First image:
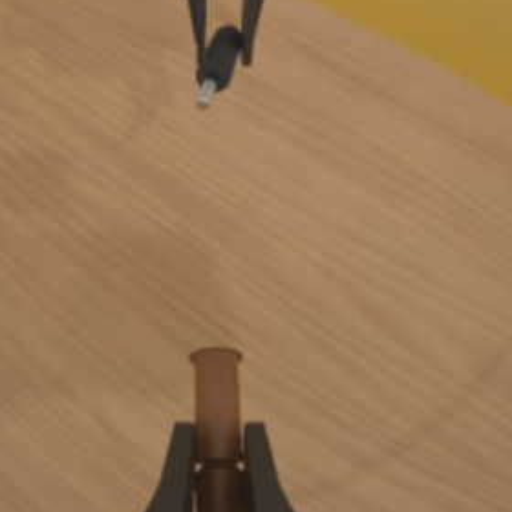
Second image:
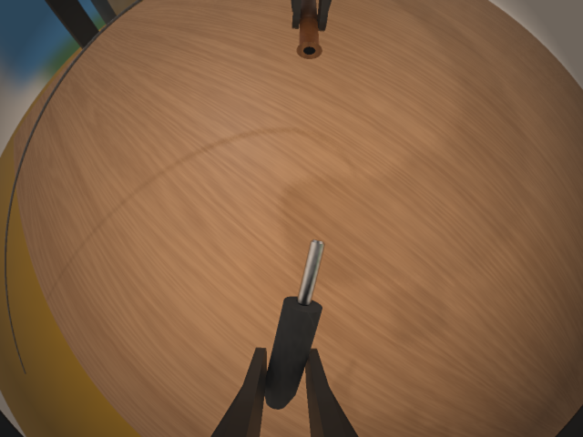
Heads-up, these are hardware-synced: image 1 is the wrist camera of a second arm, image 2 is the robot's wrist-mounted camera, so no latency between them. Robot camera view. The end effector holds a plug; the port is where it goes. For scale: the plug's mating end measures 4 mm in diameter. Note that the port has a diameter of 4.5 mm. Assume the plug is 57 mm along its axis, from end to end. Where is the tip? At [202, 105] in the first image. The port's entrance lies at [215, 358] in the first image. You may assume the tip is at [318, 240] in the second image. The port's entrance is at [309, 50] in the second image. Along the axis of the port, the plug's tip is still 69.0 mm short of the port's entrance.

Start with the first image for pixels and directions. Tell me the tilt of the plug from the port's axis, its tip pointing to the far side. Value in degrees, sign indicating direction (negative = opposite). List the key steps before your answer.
Tip at [202, 105]
50 mm back along its center line: [227, 40]
If it were straight, that would be at [202, 23]
The difference has a component of 15.4 px to the far side
At about 2.46 px/mm, that's 15.4 / 2.46 = 6.3 mm
Its tail end leans asin(6.3 / 50) = 7° that way, so its tip points to the near side
Final answer: -7

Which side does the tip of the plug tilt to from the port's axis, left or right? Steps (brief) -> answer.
Tip at [202, 105]
50 mm back along its center line: [227, 40]
If it were straight, that would be at [202, 23]
The difference has a component of 25.3 px right
At about 2.79 px/mm, that's 25.3 / 2.79 = 9.1 mm
Its tail end leans asin(9.1 / 50) = 10° that way, so its tip points left
Final answer: left

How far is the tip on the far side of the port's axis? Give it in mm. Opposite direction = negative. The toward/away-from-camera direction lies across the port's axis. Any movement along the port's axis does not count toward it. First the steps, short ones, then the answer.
The first image: tip at [202, 105], port at [215, 358]
The second image: tip at [318, 240], port at [309, 50]
Let g be the gap along the axis, d the offset away from the first image's camera, and s the offset to the right in the first image
s ≈ -2.1 mm
In the first image it looks 65.0 mm out along the axis: 0.92 g - 0.39 d - 0.01 s = 65.0
In the second image it looks 44.2 mm out along the axis: 0.68 g + 0.73 d - 0.08 s = 44.2
Solving: g = 69.0 mm, d = -3.9 mm
Final answer: -3.9
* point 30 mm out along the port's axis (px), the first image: [212, 227]
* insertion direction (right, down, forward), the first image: [0.03, 0.68, -0.73]
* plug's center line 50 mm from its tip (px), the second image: [280, 388]
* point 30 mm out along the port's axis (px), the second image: [310, 114]
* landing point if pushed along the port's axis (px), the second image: [316, 44]
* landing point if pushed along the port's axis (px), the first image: [203, 349]

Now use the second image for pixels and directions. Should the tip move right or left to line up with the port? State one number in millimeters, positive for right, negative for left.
-2.5

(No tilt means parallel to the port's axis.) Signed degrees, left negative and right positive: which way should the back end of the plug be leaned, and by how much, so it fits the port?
+11°

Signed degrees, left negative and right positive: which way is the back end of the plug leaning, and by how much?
-11°
